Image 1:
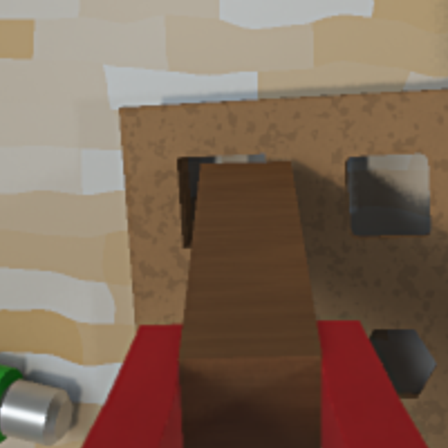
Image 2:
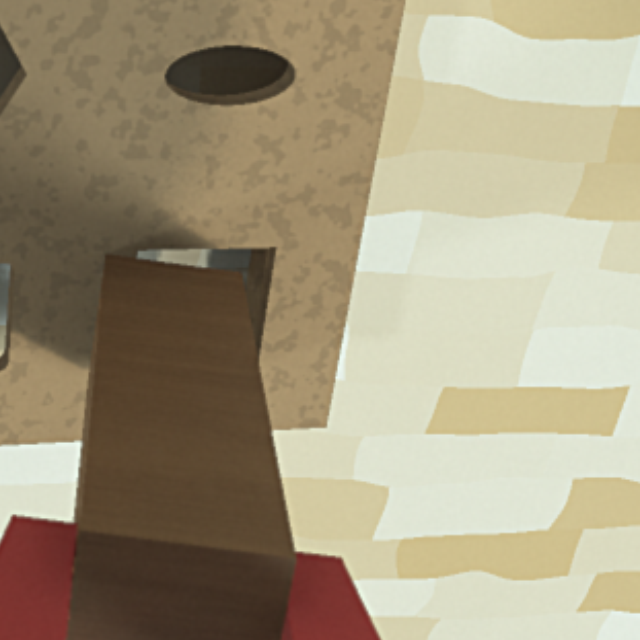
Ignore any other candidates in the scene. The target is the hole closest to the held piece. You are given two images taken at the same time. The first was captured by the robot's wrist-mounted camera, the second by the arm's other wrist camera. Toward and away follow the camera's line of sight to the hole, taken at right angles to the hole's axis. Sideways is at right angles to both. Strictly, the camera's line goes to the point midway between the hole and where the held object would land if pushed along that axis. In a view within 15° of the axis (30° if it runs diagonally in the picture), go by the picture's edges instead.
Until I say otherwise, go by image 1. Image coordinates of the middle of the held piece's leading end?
x=246, y=204

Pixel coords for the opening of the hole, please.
x=223, y=201

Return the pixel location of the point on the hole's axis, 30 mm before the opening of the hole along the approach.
x=170, y=226

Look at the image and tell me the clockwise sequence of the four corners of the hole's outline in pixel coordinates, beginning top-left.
x=176, y=157, x=265, y=153, x=271, y=246, x=182, y=248

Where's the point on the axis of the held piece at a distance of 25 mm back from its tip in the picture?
x=247, y=255

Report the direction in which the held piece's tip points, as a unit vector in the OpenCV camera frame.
[-0.01, -0.31, 0.95]

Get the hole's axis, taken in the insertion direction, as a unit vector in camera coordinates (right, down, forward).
[0.26, -0.12, 0.96]

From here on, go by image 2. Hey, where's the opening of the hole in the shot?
x=199, y=311

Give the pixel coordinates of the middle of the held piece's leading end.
x=163, y=327

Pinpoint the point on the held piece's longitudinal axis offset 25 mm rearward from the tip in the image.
x=165, y=401

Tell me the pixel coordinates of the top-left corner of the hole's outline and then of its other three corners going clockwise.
x=137, y=250, x=276, y=247, x=257, y=368, x=124, y=374

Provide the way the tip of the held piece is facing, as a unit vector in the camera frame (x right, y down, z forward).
[-0.01, -0.31, 0.95]

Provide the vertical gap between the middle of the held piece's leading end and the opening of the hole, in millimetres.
4

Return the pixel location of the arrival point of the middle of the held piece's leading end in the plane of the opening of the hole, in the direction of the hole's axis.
x=156, y=311

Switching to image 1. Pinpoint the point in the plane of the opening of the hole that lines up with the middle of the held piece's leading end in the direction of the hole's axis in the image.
x=252, y=202

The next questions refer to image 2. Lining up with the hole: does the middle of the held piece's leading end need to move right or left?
right

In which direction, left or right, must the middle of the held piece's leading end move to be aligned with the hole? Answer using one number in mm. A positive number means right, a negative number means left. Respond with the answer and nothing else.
5

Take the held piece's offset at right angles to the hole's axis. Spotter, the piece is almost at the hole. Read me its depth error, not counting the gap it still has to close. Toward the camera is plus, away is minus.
+3 mm

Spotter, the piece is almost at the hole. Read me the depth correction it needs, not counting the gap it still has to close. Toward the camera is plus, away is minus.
-3 mm

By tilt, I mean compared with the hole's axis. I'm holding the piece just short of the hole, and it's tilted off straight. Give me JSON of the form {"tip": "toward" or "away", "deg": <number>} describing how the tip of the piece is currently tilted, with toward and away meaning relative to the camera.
{"tip": "away", "deg": 18}

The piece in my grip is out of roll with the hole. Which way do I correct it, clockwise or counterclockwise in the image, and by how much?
Counterclockwise, by 4°.

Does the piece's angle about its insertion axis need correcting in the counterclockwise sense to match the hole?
Yes.

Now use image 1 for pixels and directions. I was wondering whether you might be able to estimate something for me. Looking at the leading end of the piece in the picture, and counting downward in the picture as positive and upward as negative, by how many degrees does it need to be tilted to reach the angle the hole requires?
+17°

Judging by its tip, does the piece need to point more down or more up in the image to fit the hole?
down
